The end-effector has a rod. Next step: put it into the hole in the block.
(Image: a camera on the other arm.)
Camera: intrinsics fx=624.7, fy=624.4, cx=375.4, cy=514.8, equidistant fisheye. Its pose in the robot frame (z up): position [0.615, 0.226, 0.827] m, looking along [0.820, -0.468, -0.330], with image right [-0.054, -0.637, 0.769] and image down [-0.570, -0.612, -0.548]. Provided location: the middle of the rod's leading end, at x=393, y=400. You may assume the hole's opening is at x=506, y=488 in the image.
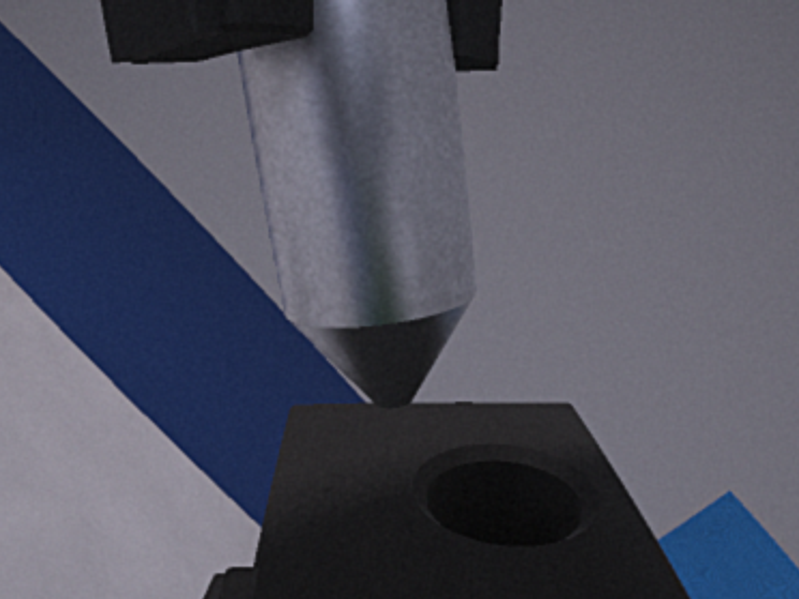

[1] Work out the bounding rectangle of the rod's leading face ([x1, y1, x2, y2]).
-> [374, 392, 413, 408]

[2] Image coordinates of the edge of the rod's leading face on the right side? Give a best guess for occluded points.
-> x=413, y=398

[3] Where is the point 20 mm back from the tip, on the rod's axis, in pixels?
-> x=366, y=196

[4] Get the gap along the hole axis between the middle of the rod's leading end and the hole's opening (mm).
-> 11.5

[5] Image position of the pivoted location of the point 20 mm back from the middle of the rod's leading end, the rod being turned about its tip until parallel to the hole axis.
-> x=393, y=194

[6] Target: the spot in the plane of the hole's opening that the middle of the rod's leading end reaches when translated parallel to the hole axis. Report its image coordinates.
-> x=393, y=498

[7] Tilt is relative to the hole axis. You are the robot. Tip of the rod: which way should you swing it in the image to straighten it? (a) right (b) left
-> b

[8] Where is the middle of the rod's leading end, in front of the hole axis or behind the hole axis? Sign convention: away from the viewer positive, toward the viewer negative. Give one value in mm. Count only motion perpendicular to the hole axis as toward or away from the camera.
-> -3.4

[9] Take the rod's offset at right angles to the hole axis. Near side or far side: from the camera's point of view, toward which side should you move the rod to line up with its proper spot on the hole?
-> Far side

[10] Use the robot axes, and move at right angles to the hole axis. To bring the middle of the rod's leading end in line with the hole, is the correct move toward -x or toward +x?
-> +x

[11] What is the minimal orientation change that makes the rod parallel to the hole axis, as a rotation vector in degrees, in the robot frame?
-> [7, 0, 0]

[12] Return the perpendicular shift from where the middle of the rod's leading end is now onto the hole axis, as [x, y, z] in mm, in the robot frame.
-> [1.0, -8.0, 9.9]
